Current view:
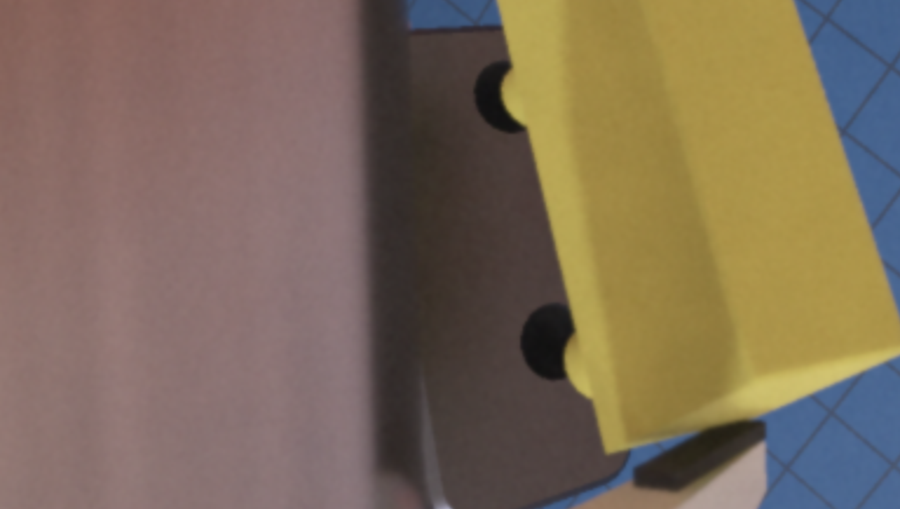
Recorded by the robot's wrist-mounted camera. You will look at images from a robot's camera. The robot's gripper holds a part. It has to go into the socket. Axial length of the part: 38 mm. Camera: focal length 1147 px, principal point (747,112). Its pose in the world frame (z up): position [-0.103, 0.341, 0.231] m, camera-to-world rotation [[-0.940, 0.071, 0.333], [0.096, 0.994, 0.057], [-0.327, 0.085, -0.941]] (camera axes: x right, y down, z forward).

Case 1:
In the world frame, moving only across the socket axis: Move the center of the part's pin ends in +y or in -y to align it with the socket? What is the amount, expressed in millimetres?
-y, 2 mm

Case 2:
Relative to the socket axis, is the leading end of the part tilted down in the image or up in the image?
down

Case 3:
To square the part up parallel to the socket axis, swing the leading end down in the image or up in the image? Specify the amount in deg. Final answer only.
up, 14°

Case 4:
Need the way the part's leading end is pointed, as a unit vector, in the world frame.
[0.77, 0.42, -0.48]

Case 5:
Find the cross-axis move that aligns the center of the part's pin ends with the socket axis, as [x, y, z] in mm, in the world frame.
[-2.4, -2.4, -5.0]

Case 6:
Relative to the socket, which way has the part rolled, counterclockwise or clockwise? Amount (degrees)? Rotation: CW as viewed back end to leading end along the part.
clockwise, 4°

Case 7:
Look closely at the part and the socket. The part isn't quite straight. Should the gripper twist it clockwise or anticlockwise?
anticlockwise

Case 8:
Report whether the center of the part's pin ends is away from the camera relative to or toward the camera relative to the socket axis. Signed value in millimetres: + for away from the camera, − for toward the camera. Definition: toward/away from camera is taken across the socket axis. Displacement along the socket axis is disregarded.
-6

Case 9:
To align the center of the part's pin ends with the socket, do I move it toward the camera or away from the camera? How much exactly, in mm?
away, 6 mm

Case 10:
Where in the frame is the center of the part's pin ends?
(565,225)

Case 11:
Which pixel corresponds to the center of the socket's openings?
(531,217)

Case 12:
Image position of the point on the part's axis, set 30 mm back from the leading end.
(698,111)

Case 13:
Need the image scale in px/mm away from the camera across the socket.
7.0

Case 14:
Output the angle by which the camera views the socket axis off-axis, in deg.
28°

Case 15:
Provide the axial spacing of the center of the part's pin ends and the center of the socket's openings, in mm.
17 mm

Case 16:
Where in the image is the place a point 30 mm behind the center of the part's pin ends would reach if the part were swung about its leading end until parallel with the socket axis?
(724,182)

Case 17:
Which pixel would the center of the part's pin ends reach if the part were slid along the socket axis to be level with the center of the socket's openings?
(496,244)
